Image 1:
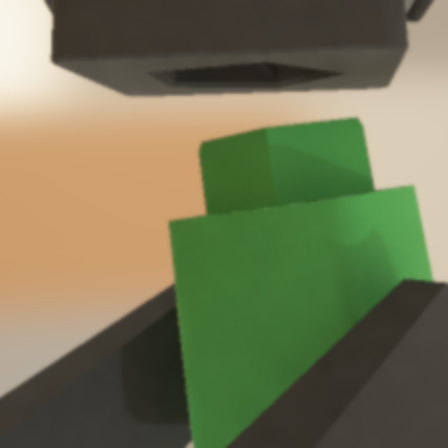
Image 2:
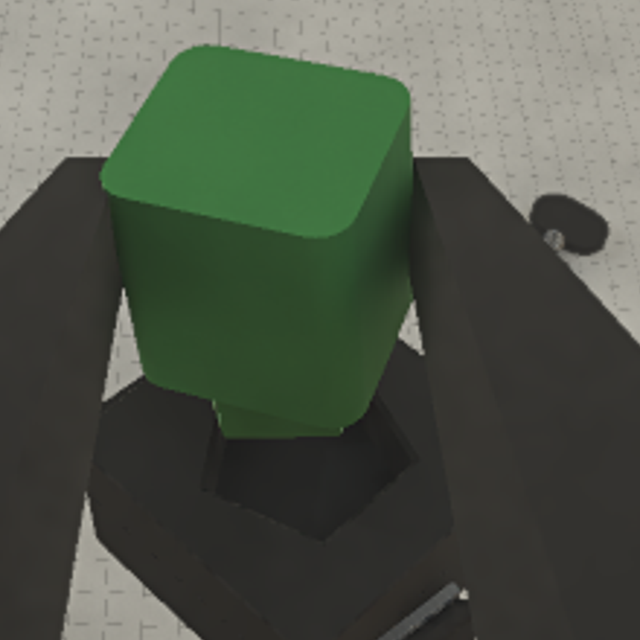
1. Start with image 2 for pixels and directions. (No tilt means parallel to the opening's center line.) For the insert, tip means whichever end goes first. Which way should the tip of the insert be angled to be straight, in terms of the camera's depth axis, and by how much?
Away from the camera, 5°

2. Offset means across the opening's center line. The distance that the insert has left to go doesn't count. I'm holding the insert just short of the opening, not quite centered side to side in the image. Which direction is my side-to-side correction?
Rightward.

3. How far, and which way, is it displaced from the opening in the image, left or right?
3 mm left

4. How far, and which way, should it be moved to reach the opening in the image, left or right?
3 mm right

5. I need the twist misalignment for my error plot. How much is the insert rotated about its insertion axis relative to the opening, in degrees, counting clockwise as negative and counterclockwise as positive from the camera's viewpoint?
25°

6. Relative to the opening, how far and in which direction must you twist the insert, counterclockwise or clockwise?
Twist it 25° clockwise.

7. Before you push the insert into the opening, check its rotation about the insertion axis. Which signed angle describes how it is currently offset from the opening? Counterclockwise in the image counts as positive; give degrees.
+25°

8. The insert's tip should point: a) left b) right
a

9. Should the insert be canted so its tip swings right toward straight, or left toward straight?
Left

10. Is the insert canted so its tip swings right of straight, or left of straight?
Right

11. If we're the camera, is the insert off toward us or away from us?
away from us
